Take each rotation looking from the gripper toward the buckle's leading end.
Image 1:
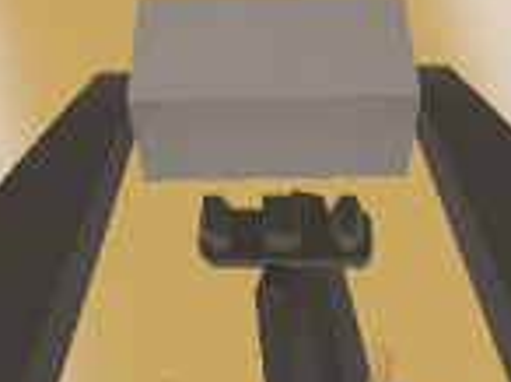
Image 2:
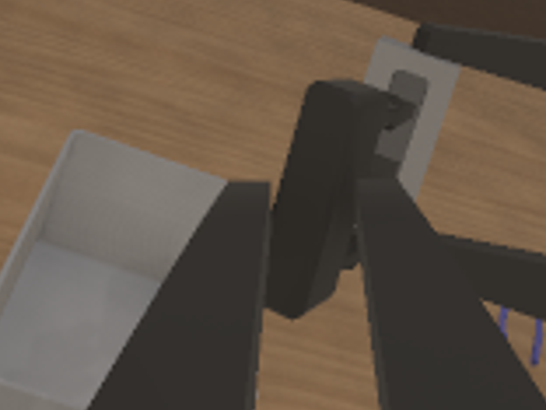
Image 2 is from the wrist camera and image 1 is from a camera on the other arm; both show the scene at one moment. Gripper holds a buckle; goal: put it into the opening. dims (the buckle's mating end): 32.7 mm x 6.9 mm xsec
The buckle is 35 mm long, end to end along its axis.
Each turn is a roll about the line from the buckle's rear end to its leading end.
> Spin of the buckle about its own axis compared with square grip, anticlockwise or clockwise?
clockwise
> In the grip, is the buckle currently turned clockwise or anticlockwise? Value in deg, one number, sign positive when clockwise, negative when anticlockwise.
19
